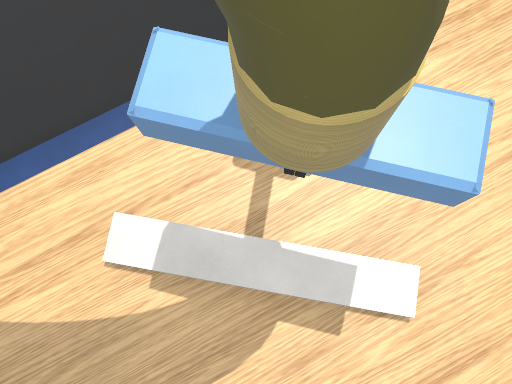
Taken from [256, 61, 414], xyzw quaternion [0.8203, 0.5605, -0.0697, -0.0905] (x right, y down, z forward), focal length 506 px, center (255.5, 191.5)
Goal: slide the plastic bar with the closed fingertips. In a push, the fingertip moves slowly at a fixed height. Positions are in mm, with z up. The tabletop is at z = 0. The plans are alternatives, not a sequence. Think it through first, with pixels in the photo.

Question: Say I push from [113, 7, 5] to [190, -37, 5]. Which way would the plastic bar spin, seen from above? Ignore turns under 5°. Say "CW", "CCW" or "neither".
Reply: Center of mass: [260, 264]
Path: [140, 171] to [118, 276]
Looking along the push, its line passes 111 mm right of the center of mass.
Pushing on the right turns it counterclockwise.
Answer: CCW

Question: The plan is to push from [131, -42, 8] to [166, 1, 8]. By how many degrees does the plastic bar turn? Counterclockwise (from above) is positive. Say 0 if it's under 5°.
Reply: Center of mass: [260, 264]
Path: [90, 211] to [153, 231]
Looking along the push, its line passes 1 mm right of the center of mass.
That leaves almost no lever to turn it.
Answer: 0

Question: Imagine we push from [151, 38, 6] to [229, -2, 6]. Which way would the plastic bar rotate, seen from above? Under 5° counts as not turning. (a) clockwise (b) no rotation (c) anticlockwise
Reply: Center of mass: [260, 264]
Path: [189, 198] to [175, 307]
Looking along the push, its line passes 63 mm right of the center of mass.
Pushing on the right turns it counterclockwise.
Answer: c

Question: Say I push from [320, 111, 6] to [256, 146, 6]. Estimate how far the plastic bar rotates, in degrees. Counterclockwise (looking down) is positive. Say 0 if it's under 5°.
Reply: Center of mass: [260, 264]
Path: [353, 364] to [361, 269]
Looking along the push, its line passes 80 mm right of the center of mass.
Pushing on the right turns it counterclockwise.
Answer: 13

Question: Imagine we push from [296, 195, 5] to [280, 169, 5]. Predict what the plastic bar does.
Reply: Center of mass: [260, 264]
Path: [438, 294] to [399, 287]
Looking along the push, its line passes 1 mm right of the center of mass.
That leaves almost no lever to turn it.
Answer: It slides along with almost no turn.
